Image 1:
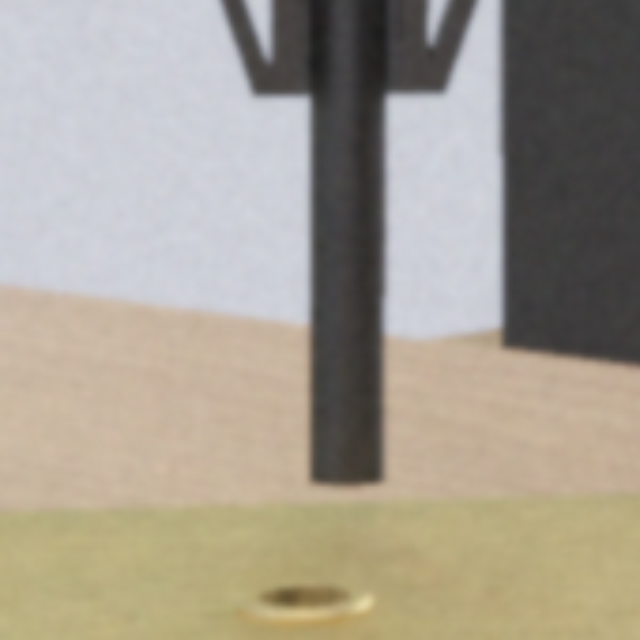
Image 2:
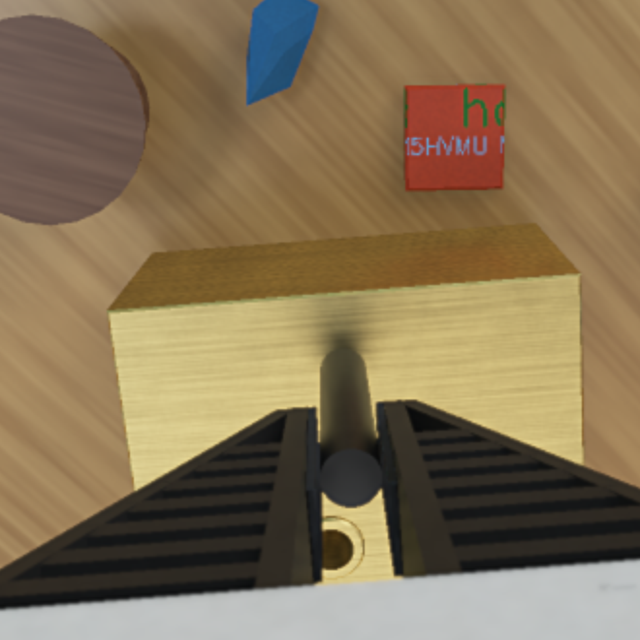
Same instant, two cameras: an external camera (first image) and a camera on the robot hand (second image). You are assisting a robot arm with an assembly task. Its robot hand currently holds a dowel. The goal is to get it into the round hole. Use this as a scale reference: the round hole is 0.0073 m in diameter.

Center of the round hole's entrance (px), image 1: [303, 596]
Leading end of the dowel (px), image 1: [346, 481]
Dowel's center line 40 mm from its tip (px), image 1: [347, 25]
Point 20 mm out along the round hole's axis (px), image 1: [297, 345]
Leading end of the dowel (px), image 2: [343, 370]
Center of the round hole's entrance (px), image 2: [331, 549]
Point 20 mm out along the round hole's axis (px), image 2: [329, 615]
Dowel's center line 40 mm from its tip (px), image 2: [349, 462]
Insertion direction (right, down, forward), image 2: [-0.02, -0.29, 0.96]
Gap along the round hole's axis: 2.9 mm
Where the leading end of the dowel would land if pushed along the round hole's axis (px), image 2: [343, 364]
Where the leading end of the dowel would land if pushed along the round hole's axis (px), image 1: [347, 513]
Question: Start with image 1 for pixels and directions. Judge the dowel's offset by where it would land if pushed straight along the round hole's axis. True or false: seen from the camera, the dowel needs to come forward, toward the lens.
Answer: True
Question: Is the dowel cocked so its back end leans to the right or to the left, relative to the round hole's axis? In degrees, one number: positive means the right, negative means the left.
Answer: 1
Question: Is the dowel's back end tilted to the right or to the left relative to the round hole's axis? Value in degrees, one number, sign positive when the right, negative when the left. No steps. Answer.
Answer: 1
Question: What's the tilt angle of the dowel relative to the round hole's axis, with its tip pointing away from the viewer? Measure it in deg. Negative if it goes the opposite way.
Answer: -3
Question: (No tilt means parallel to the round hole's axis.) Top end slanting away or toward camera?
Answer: away
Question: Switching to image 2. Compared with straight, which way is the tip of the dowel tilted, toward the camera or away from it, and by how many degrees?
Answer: Away from the camera, 3°
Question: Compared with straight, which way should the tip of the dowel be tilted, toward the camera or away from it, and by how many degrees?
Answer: Toward the camera, 3°
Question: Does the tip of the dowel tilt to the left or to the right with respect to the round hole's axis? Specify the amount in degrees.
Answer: Left, 1 degree
